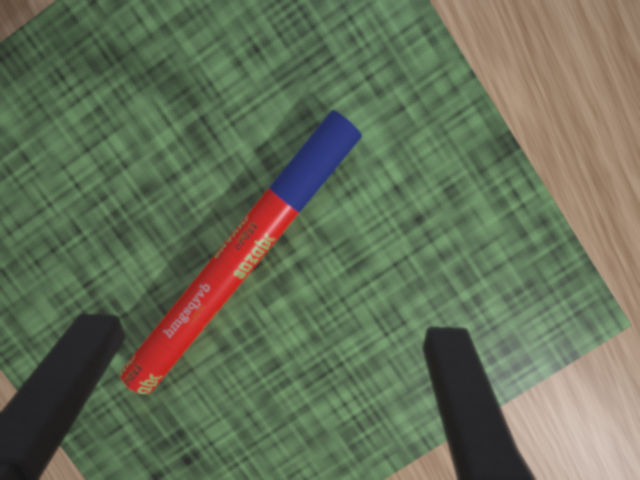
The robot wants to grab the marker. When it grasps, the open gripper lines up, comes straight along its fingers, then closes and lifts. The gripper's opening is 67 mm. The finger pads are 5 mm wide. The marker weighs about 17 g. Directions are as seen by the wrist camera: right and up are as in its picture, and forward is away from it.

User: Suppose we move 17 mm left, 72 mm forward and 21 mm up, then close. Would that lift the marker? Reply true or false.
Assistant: false

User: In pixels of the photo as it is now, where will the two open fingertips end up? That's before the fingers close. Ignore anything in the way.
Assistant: (168, 236) and (334, 242)

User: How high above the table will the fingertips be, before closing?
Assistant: 13 mm

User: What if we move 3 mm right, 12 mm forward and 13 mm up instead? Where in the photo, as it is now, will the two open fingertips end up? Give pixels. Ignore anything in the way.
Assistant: (159, 264) and (423, 274)

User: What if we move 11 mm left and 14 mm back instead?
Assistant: (30, 343) and (387, 356)
